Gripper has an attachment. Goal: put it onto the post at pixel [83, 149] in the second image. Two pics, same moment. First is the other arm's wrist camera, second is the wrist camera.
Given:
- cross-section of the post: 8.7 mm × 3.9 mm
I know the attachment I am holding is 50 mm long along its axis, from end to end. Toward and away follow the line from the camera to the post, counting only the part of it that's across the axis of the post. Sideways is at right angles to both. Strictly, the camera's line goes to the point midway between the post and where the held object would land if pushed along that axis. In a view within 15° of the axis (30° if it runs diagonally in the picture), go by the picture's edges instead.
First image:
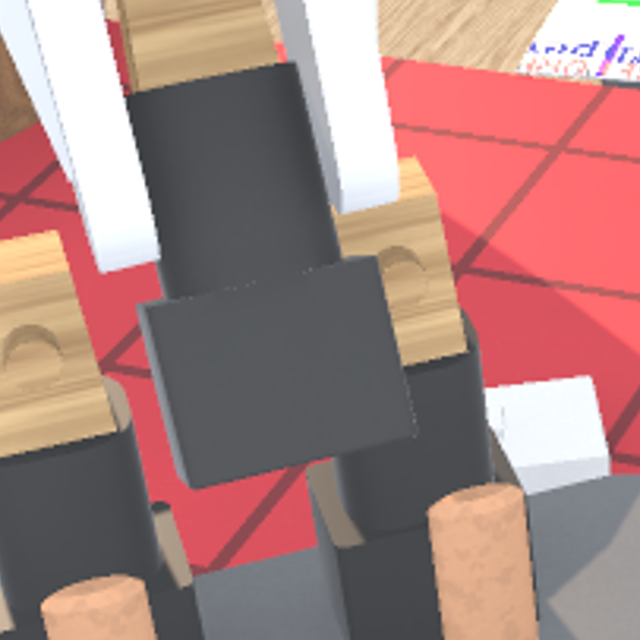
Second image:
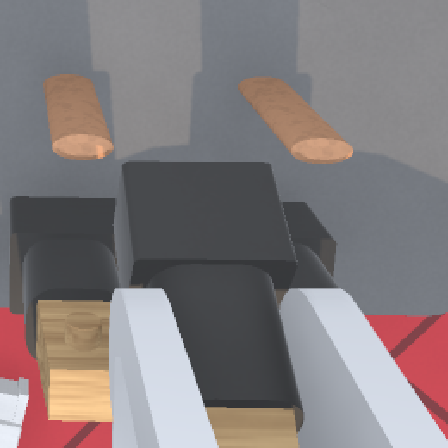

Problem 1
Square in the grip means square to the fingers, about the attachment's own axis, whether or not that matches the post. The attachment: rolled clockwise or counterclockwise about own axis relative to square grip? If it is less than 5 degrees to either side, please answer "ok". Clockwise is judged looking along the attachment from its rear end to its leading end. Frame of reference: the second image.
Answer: ok

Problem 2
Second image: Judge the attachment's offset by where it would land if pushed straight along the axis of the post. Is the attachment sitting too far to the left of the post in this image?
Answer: No

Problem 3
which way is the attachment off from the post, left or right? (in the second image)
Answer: right

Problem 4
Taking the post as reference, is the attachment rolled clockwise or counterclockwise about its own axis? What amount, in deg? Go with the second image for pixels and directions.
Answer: Counterclockwise, 0.1 degrees

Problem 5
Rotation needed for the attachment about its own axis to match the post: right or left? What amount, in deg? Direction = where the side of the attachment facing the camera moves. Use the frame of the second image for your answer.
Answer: Right, 0.1 degrees

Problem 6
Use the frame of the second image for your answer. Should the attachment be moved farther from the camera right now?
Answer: No

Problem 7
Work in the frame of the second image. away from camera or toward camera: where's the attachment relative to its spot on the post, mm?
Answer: away from camera, 9.5 mm

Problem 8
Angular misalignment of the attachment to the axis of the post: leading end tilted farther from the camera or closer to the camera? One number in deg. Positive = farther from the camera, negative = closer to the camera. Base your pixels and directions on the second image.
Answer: -27.5

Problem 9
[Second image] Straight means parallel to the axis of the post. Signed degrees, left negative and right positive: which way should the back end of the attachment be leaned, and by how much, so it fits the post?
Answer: +9.5°
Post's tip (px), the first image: (474, 493)
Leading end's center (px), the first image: (296, 456)
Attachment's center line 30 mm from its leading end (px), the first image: (214, 116)
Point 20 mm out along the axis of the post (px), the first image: (451, 301)
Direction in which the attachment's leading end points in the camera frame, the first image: [0.21, 0.97, 0.14]
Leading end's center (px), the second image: (189, 195)
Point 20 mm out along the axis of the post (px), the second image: (96, 205)
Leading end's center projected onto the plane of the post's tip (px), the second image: (182, 182)
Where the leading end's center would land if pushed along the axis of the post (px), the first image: (304, 502)
